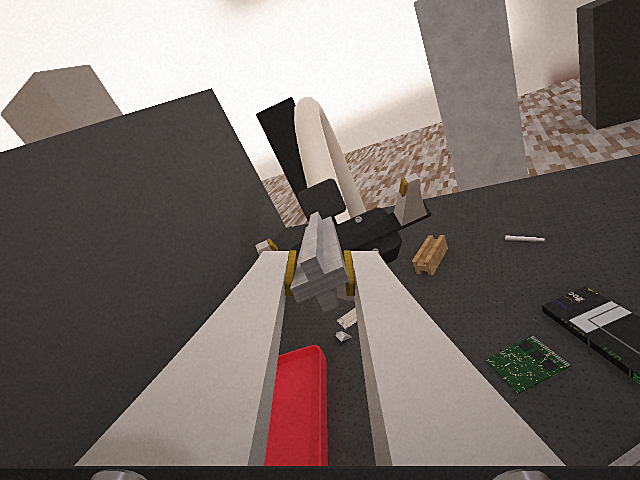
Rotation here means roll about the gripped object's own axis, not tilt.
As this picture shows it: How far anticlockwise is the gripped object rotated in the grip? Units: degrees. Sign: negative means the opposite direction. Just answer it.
24
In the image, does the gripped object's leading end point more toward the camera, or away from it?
away
